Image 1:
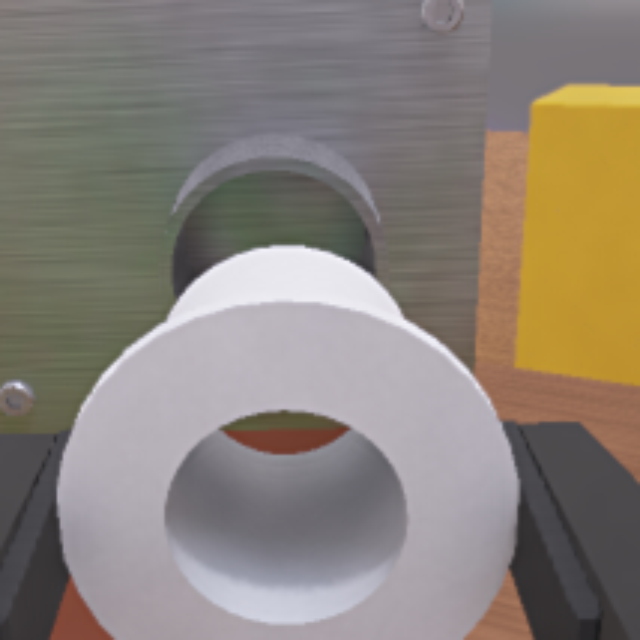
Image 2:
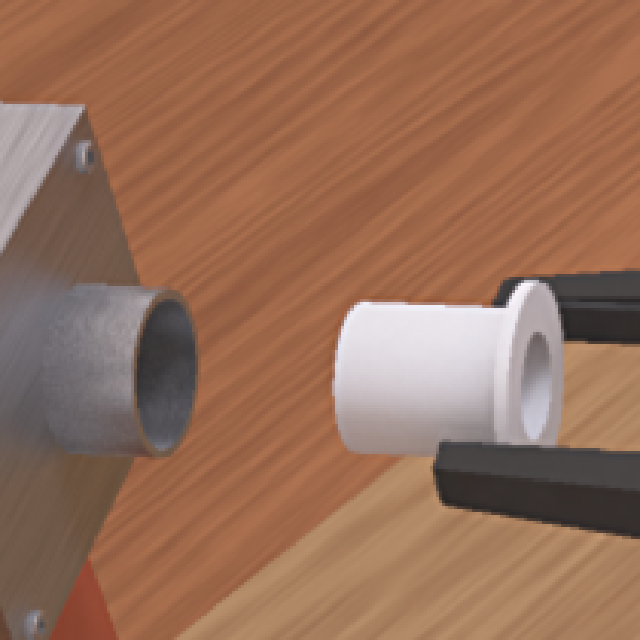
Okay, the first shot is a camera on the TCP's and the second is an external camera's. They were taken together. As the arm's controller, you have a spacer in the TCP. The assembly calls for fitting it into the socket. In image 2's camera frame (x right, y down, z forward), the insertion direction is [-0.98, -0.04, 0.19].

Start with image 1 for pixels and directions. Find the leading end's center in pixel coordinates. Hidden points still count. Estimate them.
(284,372)

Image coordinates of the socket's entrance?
(273,272)

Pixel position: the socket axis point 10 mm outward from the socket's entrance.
(272,300)

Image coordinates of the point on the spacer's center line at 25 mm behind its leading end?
(285,509)

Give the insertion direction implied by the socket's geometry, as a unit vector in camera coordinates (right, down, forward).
[0.06, -0.41, 0.91]

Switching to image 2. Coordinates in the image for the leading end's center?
(360,377)

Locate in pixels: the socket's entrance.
(166,373)

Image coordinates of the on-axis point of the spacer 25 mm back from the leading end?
(525,385)

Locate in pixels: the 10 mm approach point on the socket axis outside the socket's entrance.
(230,376)

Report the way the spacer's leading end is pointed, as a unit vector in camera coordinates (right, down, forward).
[-0.98, -0.04, 0.19]

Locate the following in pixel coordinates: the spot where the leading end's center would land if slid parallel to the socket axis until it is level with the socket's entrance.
(169,369)

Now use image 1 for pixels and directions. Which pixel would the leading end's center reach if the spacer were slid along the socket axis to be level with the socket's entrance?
(284,274)

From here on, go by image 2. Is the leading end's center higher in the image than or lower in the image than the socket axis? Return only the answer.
higher

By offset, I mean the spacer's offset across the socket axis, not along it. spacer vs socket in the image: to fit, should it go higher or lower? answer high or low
low

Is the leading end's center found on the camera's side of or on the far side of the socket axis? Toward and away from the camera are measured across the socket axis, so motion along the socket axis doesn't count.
far side

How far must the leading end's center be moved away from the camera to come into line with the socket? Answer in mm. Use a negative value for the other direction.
-1
